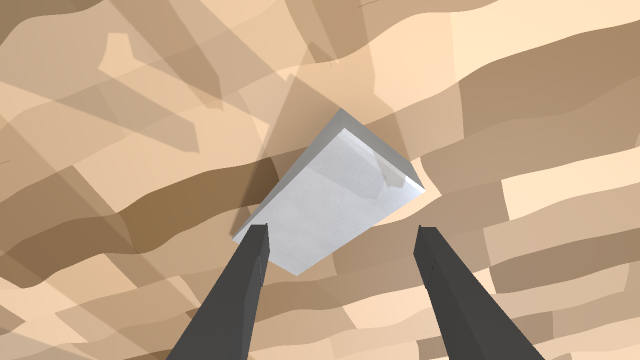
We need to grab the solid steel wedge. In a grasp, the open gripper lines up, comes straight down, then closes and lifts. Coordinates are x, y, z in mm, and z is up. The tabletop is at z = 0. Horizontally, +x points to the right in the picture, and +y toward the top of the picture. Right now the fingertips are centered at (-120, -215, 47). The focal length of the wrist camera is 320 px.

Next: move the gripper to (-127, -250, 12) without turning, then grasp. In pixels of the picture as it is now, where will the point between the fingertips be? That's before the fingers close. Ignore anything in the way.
(325, 246)

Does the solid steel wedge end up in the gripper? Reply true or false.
false

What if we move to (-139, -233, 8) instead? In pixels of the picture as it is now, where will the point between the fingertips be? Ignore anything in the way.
(303, 217)

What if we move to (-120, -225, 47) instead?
(341, 256)

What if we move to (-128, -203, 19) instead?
(323, 182)

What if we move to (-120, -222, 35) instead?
(340, 232)

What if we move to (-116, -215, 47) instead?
(350, 238)

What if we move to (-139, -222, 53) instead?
(297, 260)
